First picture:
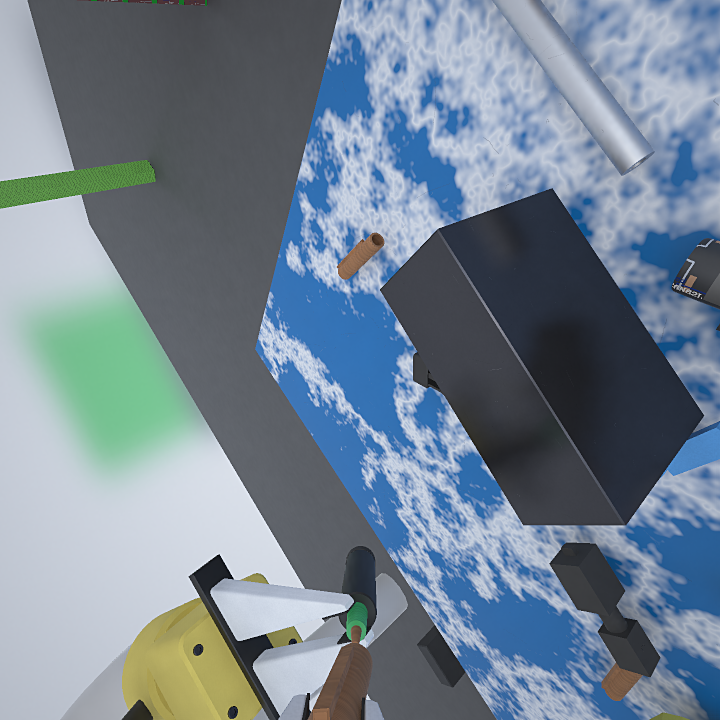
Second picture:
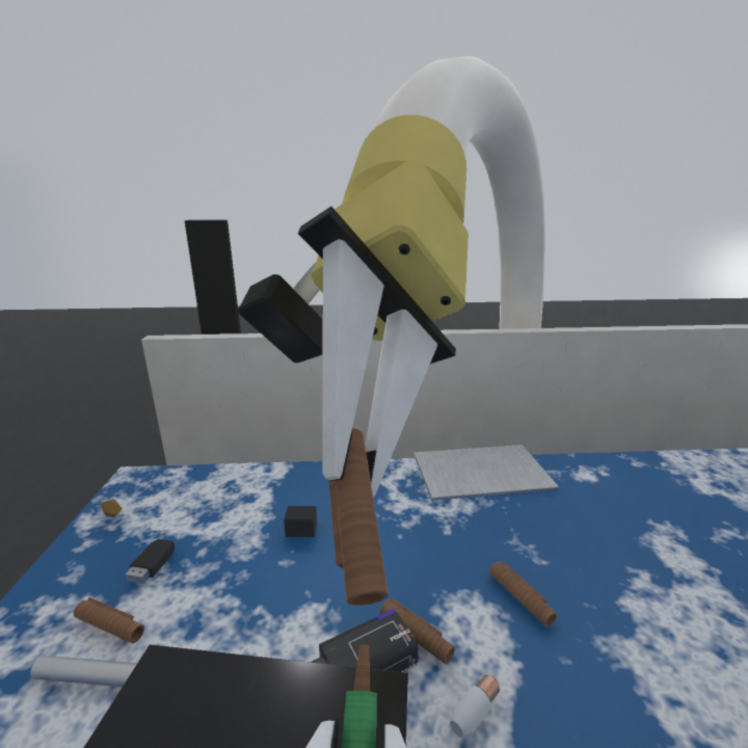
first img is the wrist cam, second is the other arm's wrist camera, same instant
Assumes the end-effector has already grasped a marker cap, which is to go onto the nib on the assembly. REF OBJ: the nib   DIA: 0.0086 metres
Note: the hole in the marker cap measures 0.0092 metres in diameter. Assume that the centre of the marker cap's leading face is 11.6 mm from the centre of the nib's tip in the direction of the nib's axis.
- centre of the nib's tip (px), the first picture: (355, 645)
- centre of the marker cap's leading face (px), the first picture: (354, 663)
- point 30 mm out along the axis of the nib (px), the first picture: (351, 699)
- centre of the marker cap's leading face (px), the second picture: (367, 599)
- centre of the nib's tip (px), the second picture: (364, 645)
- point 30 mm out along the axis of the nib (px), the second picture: (370, 536)
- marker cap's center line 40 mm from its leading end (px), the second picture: (352, 477)
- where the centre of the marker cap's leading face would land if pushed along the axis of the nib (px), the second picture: (365, 645)
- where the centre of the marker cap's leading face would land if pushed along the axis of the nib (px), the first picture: (355, 645)
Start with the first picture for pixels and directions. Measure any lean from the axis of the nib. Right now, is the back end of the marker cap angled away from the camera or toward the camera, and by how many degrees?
Toward the camera, 10 degrees
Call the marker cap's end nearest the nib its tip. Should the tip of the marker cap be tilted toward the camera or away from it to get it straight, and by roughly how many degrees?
Toward the camera, 10°
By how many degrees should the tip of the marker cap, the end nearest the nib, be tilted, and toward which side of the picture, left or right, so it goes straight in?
6° to the left
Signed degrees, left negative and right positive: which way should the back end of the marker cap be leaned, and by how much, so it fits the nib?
+6°
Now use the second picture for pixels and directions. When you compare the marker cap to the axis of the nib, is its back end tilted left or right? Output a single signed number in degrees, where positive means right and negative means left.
-11
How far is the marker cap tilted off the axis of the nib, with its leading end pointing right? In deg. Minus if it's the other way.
11
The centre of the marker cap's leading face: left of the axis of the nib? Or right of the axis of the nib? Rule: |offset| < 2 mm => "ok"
ok
